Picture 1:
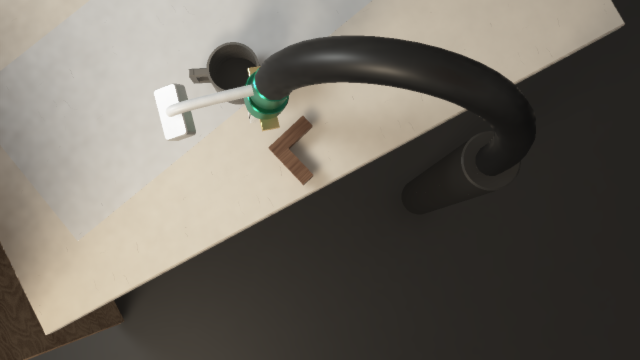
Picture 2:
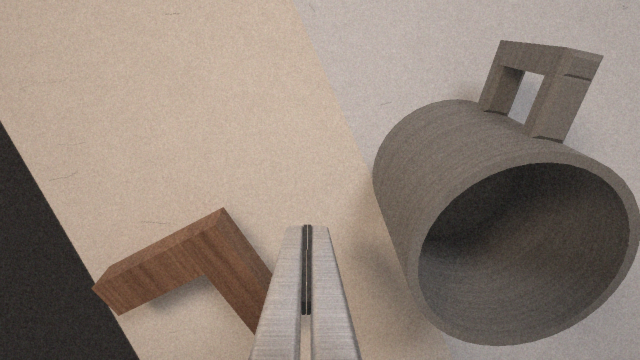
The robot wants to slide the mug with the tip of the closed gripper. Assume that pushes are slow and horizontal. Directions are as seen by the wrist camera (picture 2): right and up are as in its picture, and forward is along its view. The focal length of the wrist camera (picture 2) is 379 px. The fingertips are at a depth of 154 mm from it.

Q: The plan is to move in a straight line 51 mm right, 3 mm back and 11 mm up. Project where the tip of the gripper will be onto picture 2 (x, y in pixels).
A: (435, 205)

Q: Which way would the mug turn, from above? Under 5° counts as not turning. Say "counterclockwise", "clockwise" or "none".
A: none

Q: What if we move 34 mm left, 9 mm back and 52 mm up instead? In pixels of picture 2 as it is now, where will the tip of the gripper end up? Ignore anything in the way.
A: (216, 98)

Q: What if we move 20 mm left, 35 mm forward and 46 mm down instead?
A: (270, 313)
